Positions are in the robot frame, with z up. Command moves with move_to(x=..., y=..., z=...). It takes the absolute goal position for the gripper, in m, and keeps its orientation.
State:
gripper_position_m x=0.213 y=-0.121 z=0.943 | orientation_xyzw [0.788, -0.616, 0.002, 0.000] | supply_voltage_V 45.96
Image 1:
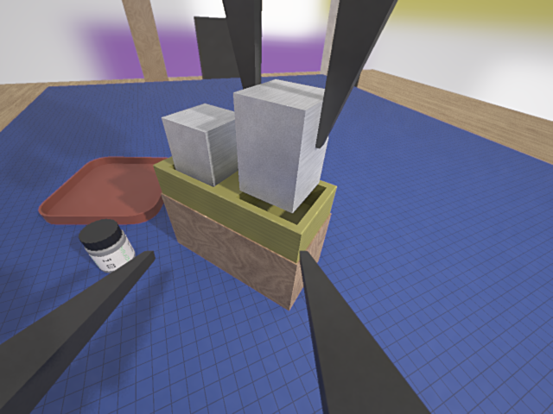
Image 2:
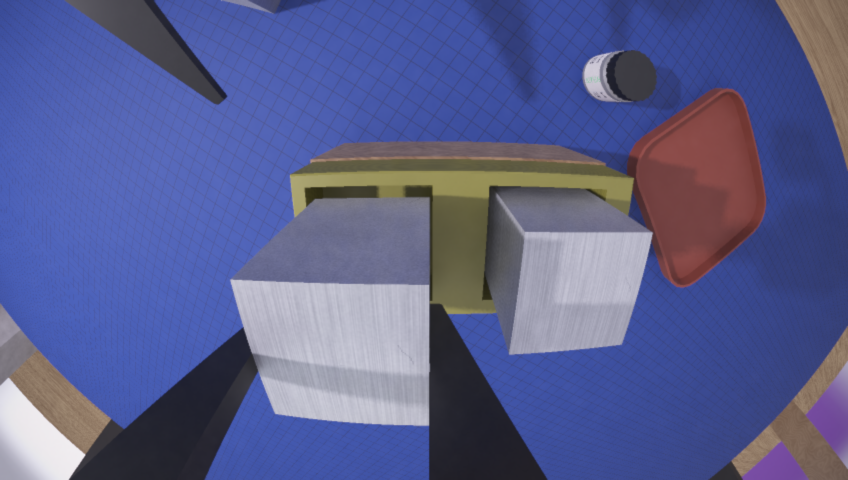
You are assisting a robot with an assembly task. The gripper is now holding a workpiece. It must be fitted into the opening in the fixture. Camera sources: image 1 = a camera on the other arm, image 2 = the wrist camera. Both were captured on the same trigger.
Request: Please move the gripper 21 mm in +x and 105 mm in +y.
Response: move_to(x=0.234, y=-0.016, z=0.943)
